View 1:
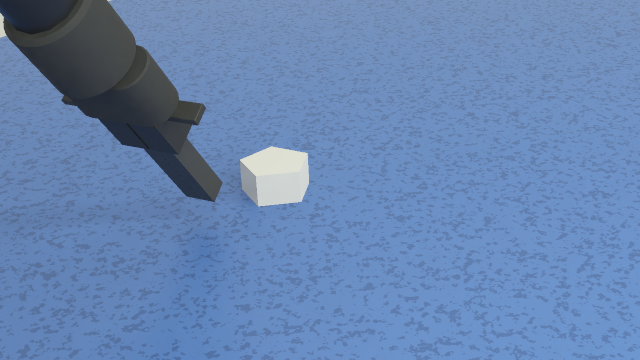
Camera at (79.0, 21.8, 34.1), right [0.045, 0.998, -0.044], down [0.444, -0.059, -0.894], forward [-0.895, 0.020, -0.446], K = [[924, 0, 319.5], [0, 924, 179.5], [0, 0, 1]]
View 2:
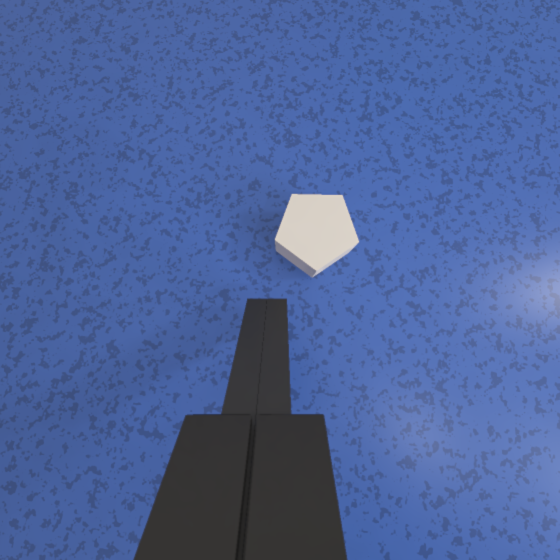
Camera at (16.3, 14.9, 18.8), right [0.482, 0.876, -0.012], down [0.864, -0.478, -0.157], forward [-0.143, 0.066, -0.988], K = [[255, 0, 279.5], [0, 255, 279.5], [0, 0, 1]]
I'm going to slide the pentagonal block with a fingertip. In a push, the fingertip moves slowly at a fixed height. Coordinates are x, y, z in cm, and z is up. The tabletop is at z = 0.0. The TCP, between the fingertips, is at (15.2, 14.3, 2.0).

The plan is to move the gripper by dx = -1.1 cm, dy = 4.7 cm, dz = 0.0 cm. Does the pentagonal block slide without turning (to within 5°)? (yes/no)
no

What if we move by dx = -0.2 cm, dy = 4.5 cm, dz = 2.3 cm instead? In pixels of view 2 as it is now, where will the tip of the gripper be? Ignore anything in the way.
(332, 266)

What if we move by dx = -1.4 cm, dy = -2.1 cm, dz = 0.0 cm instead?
(230, 306)
